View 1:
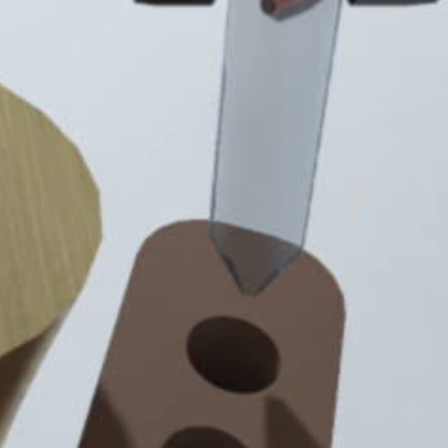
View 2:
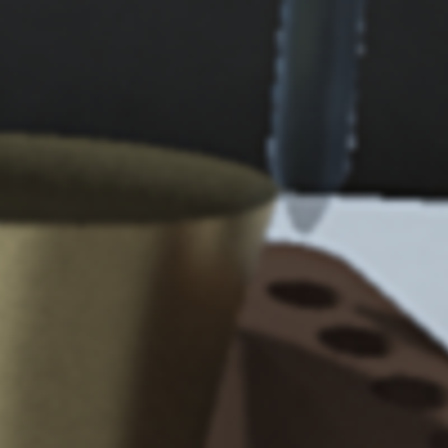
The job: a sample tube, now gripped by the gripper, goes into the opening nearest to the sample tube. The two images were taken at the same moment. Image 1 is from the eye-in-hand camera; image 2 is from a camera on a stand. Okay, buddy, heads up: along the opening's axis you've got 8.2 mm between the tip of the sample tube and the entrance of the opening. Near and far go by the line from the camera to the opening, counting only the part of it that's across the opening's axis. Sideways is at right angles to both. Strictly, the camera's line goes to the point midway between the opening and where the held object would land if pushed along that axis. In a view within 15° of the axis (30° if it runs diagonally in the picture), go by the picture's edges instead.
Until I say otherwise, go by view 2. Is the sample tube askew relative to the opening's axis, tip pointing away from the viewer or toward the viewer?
away
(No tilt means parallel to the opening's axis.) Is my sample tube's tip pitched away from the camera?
Yes.
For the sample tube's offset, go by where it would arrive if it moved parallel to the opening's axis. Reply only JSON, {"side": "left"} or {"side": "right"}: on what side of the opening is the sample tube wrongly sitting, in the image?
{"side": "left"}
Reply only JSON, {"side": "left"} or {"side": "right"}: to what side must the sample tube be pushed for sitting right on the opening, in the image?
{"side": "right"}
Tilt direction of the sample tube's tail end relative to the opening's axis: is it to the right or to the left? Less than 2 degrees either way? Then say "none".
left
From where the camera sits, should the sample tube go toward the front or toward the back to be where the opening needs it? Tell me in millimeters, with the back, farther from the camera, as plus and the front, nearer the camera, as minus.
-3.4 mm
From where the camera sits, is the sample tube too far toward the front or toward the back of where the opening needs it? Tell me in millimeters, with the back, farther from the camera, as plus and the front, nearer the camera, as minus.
+3.4 mm
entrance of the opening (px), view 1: (233, 353)
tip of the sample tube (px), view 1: (249, 287)
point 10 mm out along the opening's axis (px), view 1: (246, 300)
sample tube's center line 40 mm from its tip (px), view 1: (280, 29)
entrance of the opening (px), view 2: (305, 294)
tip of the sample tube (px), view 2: (303, 230)
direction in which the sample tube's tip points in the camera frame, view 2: [-0.06, 0.90, 0.44]
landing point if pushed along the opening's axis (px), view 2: (295, 284)
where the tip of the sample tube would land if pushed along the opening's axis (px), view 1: (239, 330)
